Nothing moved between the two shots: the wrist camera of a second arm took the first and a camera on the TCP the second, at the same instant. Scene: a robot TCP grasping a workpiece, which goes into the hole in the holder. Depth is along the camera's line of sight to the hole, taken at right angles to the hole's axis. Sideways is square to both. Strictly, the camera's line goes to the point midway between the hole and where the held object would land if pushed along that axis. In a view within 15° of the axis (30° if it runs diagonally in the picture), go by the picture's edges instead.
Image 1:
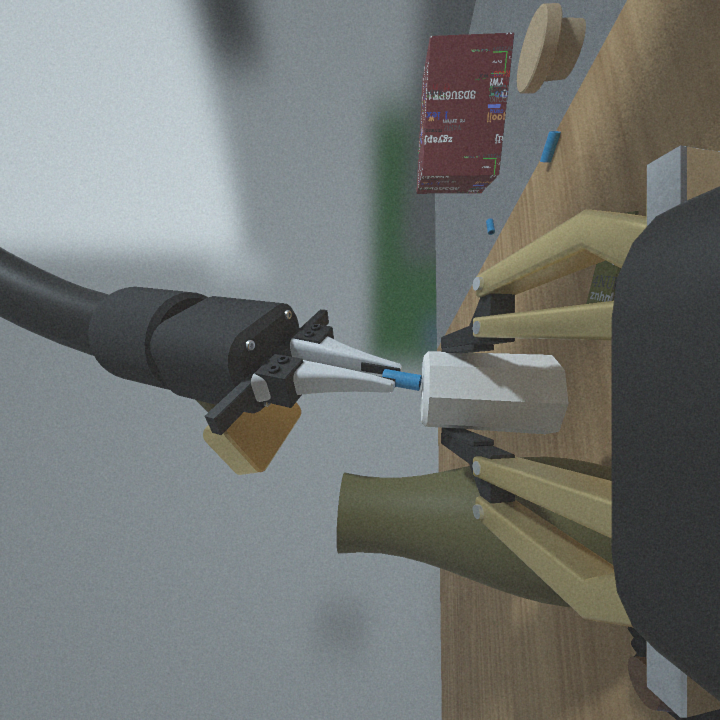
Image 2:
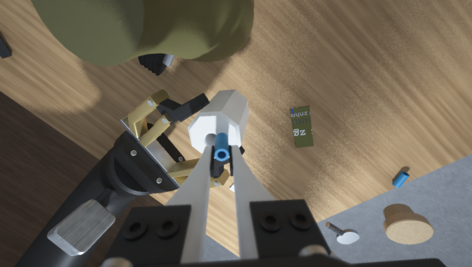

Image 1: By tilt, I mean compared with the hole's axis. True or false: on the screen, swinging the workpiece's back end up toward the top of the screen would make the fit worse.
True
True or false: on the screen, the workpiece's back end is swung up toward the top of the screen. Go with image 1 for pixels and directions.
True
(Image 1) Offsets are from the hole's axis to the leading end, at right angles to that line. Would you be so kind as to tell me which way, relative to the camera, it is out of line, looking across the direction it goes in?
Away from the camera
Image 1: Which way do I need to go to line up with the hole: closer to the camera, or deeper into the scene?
Closer to the camera.
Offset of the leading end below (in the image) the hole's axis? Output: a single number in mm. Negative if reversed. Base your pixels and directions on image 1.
-2
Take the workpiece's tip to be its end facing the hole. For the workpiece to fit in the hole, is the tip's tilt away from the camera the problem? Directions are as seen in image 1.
No
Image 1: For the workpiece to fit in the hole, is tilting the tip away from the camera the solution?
Yes
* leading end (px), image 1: (420,382)
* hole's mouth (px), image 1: (422,387)
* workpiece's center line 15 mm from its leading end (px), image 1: (389,377)
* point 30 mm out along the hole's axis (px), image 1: (356,384)
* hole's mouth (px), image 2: (211,140)
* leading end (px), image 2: (221,138)
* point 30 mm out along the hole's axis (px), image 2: (194,172)
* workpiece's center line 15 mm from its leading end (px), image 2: (221,152)
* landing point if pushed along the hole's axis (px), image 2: (222,137)
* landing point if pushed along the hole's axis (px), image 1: (422,383)
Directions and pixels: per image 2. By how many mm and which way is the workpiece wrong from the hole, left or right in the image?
5 mm right
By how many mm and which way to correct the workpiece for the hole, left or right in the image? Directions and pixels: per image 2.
5 mm left
